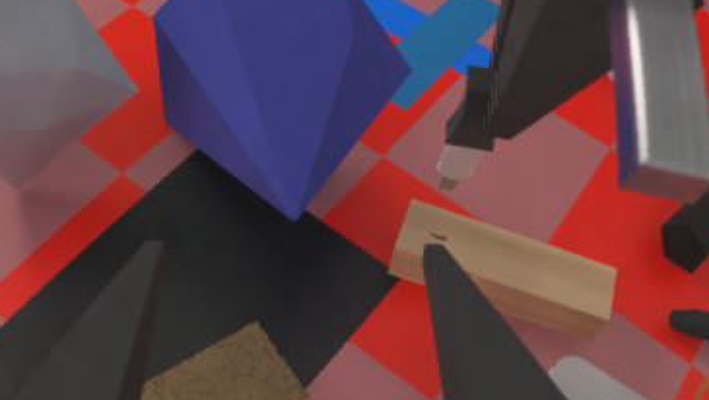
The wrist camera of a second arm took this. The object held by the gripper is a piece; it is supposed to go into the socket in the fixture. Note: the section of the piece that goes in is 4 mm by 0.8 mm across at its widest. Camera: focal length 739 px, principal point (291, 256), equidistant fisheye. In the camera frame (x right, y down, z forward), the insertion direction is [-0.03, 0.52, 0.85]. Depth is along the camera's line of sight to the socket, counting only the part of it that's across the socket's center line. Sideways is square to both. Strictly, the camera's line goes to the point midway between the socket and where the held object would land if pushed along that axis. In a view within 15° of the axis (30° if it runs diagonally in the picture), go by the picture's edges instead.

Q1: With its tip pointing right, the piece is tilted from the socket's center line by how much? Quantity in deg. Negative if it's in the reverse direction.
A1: -3.1

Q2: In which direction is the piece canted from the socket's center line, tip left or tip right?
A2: left

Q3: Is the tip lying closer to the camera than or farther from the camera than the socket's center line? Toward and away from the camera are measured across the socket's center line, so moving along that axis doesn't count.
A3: farther

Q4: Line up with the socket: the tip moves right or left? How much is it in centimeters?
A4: 0.22 cm right

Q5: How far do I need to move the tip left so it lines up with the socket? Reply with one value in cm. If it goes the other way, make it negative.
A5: -0.22

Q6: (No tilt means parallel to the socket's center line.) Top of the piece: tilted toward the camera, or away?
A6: Toward

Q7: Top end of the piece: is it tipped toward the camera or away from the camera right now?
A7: toward

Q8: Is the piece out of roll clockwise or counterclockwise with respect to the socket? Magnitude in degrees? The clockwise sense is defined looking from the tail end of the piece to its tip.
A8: Hard to tell from this view: somewhere between 7.0° clockwise and 29.0° counterclockwise. A closer look or another angle would help.

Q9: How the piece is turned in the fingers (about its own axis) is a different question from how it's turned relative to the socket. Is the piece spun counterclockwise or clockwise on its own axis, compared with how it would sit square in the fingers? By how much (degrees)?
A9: Unclear from this view: probably between 20.0° clockwise and 15.0° counterclockwise. A closer look or another angle would help.
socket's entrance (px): (438, 236)
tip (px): (446, 188)
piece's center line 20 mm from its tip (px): (463, 149)
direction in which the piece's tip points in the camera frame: [-0.01, 0.36, 0.93]
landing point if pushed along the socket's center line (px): (438, 211)
